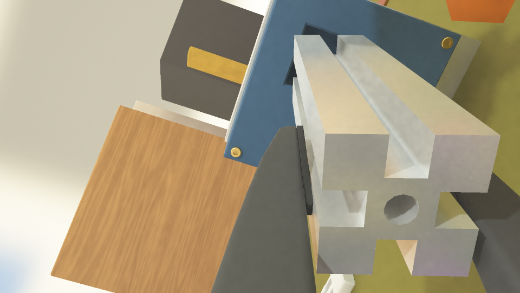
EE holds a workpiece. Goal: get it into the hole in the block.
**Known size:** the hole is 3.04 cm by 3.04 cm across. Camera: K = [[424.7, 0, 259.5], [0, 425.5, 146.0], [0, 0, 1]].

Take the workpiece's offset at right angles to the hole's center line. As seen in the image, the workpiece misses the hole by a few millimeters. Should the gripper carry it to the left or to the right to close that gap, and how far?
To the right, 1.7 mm
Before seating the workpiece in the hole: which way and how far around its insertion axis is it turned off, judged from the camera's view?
counterclockwise 18.7°
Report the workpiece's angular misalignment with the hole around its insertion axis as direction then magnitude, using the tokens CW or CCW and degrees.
CCW 18.7
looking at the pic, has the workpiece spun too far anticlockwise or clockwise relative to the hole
anticlockwise
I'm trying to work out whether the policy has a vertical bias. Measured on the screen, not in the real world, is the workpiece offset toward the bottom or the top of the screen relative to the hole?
Top
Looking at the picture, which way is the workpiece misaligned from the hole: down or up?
Up
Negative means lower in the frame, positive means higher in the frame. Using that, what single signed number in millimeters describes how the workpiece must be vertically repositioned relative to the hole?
-1.7 mm
